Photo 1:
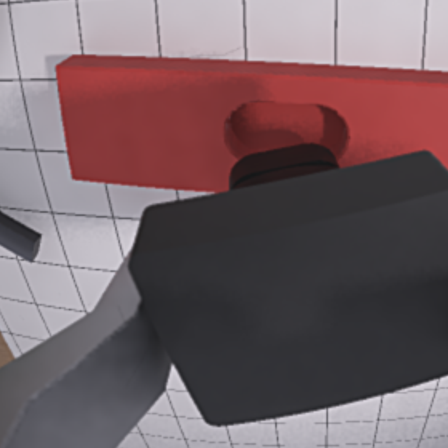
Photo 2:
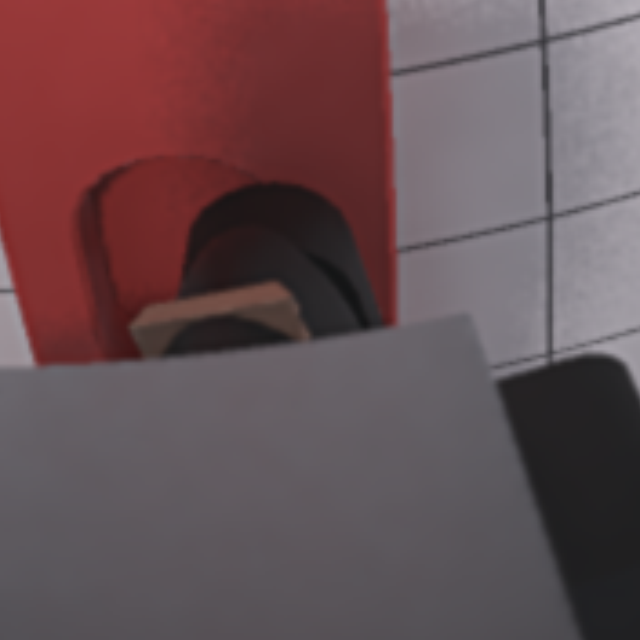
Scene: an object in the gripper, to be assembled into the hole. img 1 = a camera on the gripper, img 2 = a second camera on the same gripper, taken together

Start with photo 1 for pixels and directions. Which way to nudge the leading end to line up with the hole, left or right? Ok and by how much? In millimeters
0.0 mm
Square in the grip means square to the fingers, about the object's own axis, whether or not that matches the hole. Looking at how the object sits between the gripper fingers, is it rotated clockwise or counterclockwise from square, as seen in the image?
Counterclockwise
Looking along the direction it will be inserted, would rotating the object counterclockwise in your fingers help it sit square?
No
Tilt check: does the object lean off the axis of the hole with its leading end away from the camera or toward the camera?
away
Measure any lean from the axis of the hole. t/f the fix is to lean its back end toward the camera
false
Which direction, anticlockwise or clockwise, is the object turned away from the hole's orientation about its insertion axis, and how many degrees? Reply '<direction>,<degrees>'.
anticlockwise,11.5
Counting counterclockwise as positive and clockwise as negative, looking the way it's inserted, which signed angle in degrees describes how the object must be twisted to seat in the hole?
-11.5°
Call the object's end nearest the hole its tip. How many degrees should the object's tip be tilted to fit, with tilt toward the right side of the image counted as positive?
8.1°
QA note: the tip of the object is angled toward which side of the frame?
Left
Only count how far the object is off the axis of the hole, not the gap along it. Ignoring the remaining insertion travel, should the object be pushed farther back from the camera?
No.
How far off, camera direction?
10.0 mm too far from the camera.
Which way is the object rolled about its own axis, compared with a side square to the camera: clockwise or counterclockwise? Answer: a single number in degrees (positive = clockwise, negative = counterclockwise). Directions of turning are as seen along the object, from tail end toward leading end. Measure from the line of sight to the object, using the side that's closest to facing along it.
+1.4
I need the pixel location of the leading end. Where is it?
(282, 171)
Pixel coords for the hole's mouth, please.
(286, 135)
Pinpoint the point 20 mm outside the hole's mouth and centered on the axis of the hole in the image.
(282, 171)
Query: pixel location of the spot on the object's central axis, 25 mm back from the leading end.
(293, 218)
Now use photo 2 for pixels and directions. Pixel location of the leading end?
(291, 297)
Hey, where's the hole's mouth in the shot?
(186, 286)
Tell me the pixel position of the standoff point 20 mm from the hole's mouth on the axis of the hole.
(184, 434)
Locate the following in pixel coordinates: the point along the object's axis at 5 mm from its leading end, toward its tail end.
(292, 326)
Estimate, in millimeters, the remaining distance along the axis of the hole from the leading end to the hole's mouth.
2.4 mm
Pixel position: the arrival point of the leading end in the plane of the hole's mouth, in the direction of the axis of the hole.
(290, 281)
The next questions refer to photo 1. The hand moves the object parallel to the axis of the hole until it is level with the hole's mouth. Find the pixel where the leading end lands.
(283, 167)
